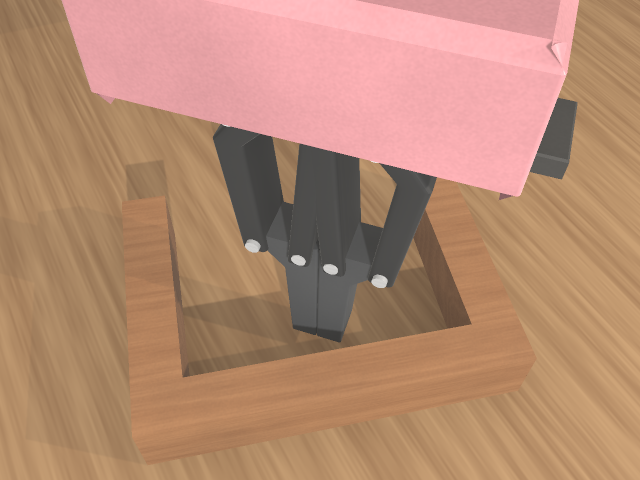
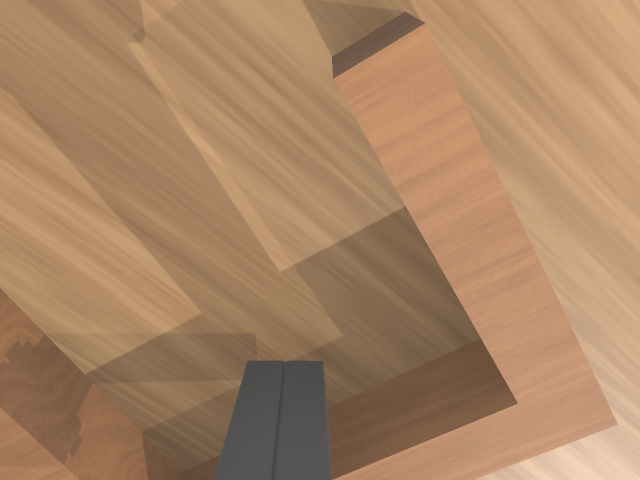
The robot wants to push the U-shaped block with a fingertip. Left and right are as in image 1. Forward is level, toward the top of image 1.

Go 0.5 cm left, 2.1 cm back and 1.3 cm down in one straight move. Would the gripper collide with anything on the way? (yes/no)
yes
